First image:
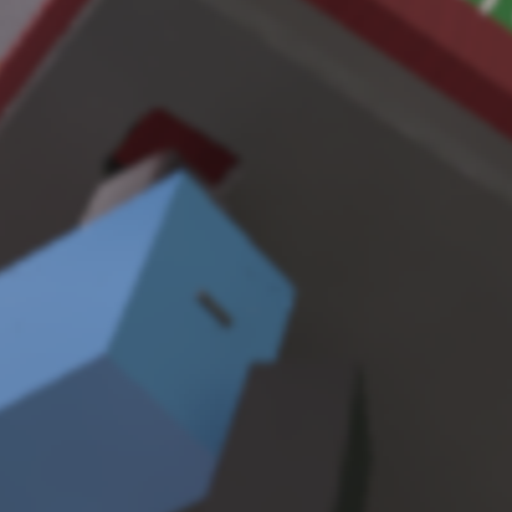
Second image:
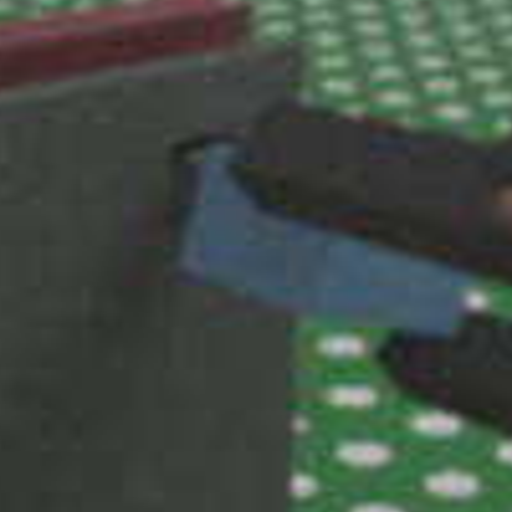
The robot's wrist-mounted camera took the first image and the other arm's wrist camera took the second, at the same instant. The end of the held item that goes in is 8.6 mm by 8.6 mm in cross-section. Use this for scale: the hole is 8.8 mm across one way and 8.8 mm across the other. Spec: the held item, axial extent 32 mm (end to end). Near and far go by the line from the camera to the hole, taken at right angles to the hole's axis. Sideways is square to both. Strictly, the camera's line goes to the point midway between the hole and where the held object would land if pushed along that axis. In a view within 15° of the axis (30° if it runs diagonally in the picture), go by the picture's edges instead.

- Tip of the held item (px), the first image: (167, 202)
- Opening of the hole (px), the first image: (171, 168)
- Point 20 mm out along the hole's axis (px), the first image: (105, 320)
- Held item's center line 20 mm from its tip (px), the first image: (98, 362)
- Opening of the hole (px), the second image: (202, 175)
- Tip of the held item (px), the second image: (197, 193)
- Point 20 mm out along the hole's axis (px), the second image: (327, 216)
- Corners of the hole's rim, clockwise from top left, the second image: (172, 144), (232, 130), (231, 206), (172, 221)
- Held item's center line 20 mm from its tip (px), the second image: (320, 235)
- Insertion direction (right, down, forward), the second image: [-0.69, -0.22, 0.69]
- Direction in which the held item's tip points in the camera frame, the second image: [-0.68, -0.23, 0.70]
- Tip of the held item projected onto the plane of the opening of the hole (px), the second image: (188, 190)
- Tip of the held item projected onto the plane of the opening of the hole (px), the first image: (171, 192)

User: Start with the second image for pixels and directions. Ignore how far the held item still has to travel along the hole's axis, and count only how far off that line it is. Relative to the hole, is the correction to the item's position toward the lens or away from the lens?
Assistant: Away from the lens

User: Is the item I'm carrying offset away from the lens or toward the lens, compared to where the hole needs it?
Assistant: It's offset toward the lens.

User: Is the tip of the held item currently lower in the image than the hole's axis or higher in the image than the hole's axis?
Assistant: Lower

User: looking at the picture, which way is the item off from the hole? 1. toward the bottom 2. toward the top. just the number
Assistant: 1

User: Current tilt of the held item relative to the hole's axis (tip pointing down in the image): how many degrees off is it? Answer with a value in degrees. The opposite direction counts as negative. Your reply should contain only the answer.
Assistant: -0.5

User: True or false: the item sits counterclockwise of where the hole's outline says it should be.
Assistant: False.

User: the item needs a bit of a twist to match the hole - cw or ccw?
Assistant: ccw

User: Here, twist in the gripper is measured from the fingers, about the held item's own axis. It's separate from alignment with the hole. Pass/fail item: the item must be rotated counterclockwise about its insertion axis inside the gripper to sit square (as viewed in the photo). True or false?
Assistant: False

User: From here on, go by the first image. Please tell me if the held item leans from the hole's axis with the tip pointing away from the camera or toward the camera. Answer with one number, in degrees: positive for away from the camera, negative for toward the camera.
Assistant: -0.9

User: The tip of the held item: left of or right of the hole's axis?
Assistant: Right
